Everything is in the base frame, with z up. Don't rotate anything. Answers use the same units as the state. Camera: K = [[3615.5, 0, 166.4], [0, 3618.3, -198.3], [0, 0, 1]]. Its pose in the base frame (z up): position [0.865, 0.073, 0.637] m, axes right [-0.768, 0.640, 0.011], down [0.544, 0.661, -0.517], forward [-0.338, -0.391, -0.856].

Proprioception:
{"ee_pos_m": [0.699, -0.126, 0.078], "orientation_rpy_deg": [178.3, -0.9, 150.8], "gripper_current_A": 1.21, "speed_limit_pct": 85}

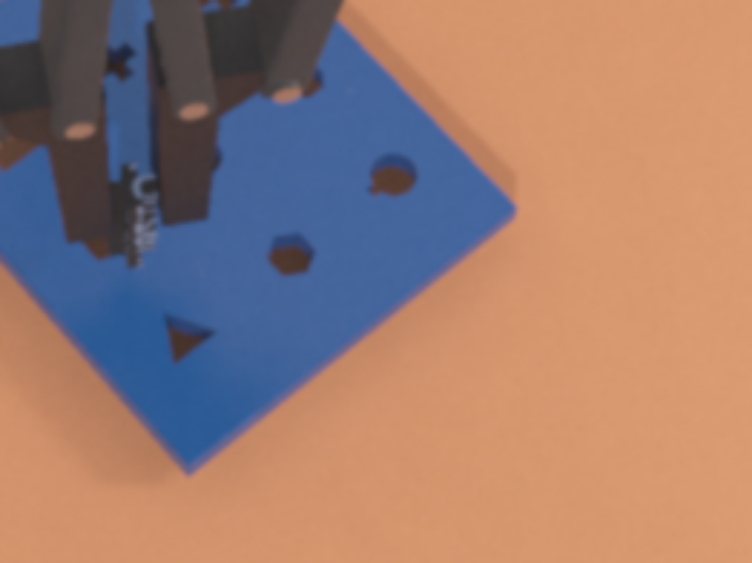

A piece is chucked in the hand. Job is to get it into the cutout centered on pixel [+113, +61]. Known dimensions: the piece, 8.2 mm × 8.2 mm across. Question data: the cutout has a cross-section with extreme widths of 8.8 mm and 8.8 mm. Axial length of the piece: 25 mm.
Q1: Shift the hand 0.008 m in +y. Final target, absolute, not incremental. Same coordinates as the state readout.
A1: [0.699, -0.118, 0.078]
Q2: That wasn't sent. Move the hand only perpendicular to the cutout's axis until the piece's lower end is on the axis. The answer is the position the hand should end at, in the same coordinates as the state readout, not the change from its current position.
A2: [0.675, -0.160, 0.078]
